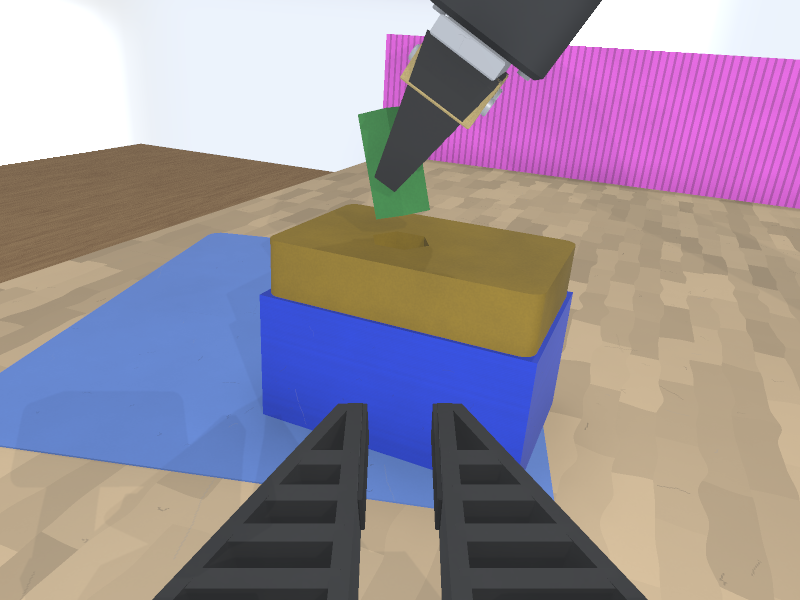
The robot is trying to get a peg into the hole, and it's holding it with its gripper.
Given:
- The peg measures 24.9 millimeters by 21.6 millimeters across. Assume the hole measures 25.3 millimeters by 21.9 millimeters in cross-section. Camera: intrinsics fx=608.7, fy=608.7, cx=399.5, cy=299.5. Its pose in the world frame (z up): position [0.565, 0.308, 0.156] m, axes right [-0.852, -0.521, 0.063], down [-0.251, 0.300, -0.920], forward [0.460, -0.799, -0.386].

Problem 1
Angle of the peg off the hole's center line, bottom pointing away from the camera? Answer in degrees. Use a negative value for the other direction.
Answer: -11
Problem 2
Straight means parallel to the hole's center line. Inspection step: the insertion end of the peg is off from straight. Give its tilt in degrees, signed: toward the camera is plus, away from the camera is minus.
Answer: 11°
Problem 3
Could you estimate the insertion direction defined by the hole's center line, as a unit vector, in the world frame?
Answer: [0.00, 0.00, -1.00]
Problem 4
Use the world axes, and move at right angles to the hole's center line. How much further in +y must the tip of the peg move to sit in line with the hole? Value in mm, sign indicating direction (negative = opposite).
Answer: 0.0
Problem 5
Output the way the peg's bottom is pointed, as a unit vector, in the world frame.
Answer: [-0.29, 0.05, -0.95]
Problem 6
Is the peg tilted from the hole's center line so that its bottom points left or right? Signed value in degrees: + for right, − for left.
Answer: +13
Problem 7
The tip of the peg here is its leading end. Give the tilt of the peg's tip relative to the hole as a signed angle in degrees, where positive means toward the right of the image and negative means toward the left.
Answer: +13°
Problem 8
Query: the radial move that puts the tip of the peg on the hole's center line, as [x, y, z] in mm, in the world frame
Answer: [0.0, 0.0, 0.0]
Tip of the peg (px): [402, 213]
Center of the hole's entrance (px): [400, 240]
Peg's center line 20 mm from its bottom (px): [393, 163]
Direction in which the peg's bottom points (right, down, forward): [0.17, 0.97, 0.20]
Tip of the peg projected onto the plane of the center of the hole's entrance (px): [400, 240]
